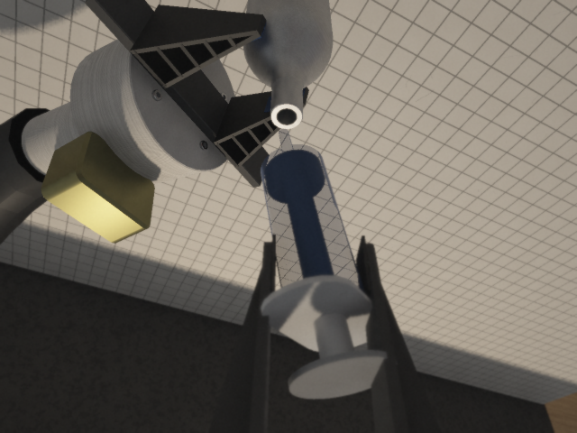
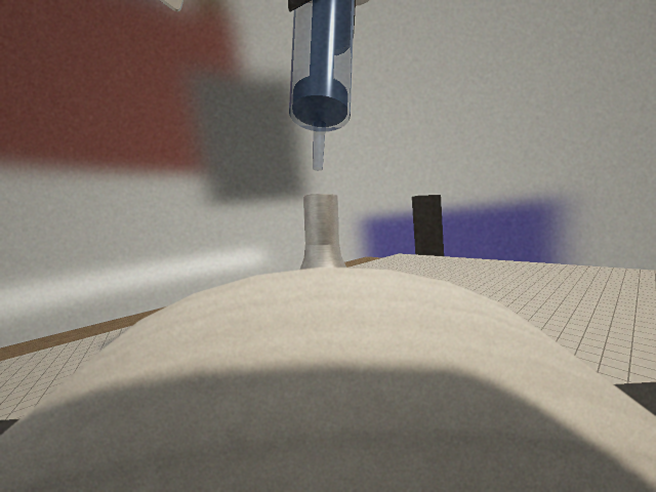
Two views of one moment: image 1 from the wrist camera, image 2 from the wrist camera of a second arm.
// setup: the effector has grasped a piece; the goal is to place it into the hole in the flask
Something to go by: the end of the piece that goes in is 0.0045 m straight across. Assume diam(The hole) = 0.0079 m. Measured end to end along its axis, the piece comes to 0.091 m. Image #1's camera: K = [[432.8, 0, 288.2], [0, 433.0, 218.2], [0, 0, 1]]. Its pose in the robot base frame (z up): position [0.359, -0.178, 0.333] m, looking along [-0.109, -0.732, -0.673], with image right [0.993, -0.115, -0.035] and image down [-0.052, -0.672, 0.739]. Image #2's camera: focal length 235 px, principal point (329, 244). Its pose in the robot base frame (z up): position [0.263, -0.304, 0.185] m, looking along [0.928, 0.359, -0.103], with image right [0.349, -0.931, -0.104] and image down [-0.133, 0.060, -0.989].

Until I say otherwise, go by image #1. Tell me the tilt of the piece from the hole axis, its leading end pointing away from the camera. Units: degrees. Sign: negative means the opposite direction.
1

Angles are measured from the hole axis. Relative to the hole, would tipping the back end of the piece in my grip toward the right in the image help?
No

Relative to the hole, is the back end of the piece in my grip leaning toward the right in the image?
Yes

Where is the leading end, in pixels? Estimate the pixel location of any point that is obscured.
(283, 132)

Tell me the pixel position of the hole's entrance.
(286, 116)

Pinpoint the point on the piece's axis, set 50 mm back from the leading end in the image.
(309, 241)

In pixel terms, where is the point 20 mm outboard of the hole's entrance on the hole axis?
(286, 153)

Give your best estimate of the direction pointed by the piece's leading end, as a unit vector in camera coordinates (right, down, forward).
[-0.16, -0.77, 0.62]

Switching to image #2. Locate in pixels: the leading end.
(317, 169)

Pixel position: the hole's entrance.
(320, 195)

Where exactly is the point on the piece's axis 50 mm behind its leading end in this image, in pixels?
(323, 33)

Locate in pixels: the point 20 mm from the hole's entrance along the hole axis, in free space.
(318, 137)

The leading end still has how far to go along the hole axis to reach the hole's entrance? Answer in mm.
9.1 mm

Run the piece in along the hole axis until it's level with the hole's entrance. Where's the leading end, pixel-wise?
(318, 195)

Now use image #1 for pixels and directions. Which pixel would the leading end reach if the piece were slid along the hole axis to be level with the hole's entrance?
(283, 116)
